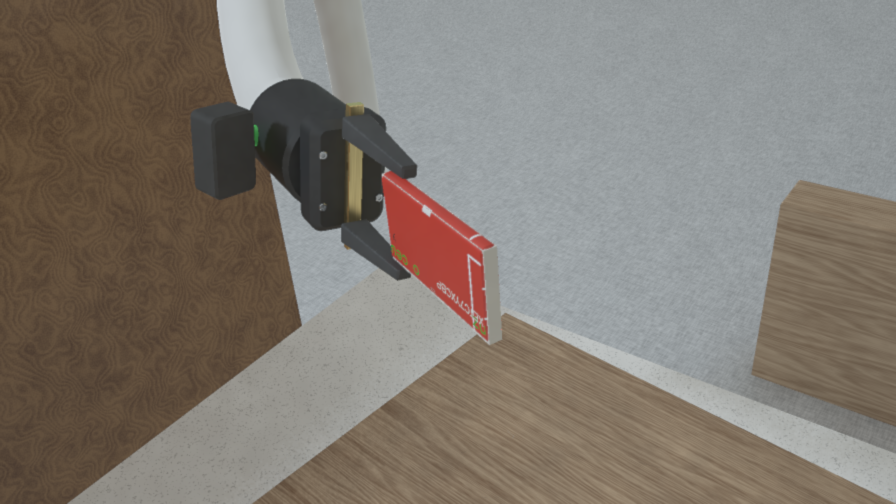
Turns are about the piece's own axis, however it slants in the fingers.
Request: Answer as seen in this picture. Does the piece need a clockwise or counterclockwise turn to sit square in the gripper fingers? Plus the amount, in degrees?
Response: Clockwise, 10 deg
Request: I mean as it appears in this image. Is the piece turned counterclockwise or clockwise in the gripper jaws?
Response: Counterclockwise
